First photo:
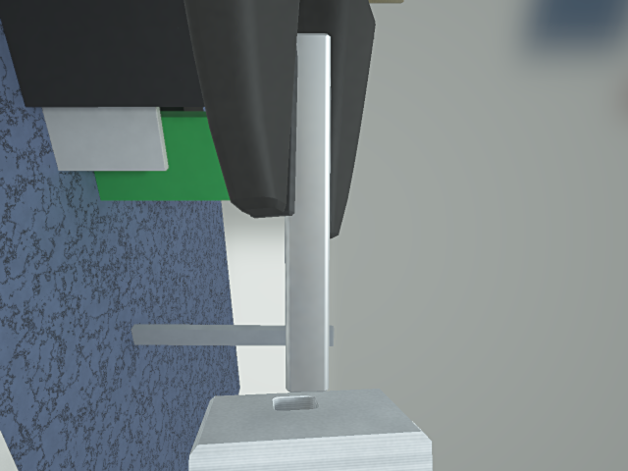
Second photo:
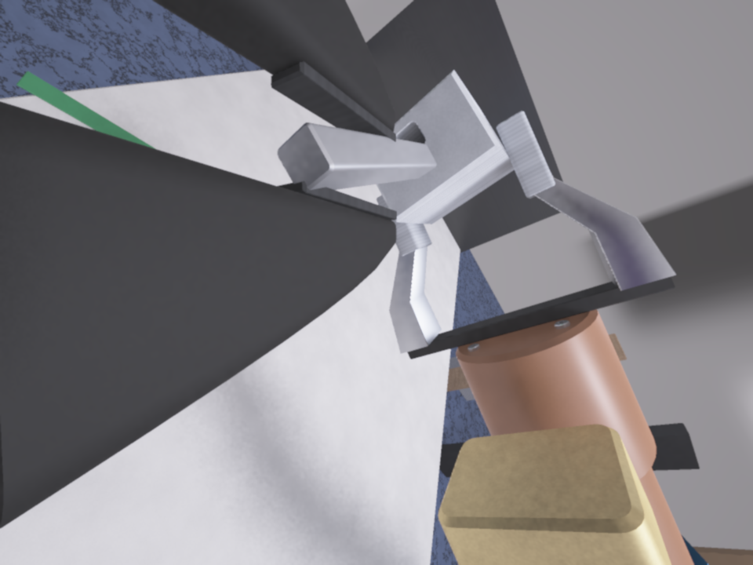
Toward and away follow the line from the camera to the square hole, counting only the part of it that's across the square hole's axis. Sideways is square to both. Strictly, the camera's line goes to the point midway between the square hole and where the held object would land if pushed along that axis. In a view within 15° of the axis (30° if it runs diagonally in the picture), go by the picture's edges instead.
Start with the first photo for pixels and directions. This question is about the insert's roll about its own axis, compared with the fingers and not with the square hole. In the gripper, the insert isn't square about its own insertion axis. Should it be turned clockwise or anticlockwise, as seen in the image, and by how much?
clockwise, 24.0°
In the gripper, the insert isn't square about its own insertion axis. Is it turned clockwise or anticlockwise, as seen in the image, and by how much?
anticlockwise, 24.0°
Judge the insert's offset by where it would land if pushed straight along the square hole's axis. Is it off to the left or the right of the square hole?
right
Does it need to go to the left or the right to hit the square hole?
left
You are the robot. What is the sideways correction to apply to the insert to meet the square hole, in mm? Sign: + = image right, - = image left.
-2.6 mm
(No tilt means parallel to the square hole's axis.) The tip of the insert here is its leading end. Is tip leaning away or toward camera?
away
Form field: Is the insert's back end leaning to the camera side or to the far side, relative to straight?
The back end leans 11.9° to the camera side.
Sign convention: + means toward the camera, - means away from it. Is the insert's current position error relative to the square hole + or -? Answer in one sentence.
The error is +.
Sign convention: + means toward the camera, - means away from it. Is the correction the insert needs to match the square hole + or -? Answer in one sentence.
The correction is -.
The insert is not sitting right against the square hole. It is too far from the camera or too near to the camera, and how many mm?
Too near to the camera, by 12.2 mm.
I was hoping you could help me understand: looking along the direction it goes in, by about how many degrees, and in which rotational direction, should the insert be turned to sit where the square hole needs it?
4.6° counterclockwise
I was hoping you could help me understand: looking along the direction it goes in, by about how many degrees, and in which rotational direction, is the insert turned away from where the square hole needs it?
4.6° clockwise
